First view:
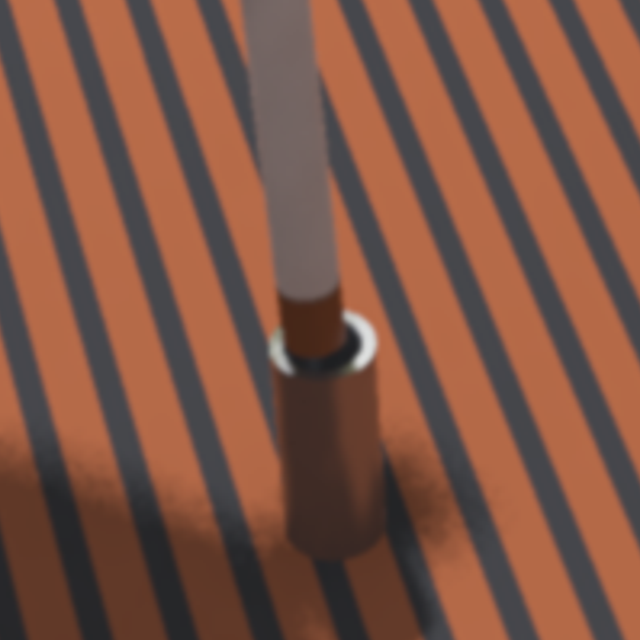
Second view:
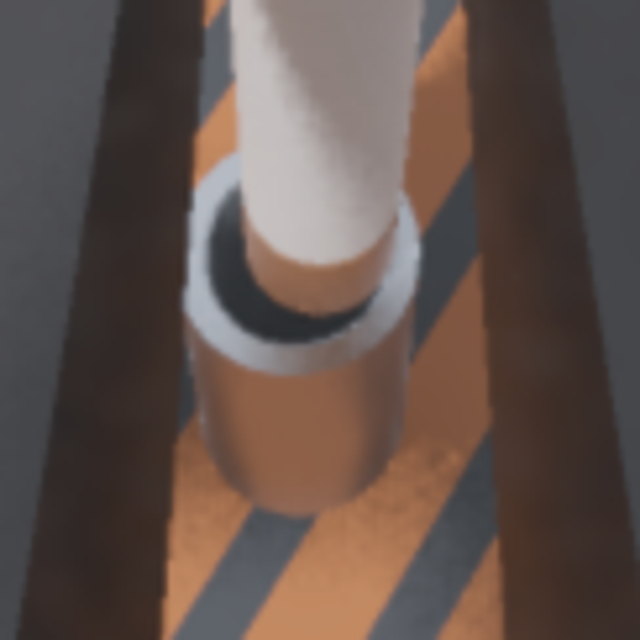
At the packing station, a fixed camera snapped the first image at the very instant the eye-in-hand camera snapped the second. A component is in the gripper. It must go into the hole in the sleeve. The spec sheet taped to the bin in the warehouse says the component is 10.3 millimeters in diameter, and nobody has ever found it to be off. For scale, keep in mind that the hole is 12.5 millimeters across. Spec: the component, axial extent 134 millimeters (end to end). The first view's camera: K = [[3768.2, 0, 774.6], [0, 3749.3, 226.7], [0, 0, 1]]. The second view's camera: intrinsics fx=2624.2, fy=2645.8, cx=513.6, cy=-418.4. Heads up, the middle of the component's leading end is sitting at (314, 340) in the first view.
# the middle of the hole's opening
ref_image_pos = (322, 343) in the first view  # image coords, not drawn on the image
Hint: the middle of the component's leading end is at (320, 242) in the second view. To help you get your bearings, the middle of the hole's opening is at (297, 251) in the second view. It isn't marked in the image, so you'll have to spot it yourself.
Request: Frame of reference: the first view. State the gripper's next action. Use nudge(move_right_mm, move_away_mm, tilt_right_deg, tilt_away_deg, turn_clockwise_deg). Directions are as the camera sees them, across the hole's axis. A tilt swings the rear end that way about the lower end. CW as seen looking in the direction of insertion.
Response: nudge(1.2, 1.1, 2, -1, 0)
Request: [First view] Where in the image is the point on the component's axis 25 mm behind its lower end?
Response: (300, 222)
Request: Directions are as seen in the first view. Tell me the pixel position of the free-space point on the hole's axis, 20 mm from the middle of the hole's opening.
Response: (315, 251)
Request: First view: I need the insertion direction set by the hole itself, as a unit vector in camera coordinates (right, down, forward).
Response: [-0.03, 0.75, 0.66]
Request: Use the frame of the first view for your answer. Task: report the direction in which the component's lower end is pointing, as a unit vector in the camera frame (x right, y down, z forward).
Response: [0.00, 0.76, 0.66]
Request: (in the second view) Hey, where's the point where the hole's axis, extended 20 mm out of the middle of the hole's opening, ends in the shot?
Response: (293, 152)
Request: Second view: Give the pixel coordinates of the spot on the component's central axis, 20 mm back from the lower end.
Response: (322, 151)
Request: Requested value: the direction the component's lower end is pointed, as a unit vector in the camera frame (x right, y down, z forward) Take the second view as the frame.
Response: [-0.07, 0.50, 0.87]
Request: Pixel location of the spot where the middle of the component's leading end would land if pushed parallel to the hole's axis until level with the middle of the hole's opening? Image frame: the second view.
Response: (320, 251)
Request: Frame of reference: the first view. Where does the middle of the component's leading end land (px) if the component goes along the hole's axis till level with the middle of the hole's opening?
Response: (315, 349)
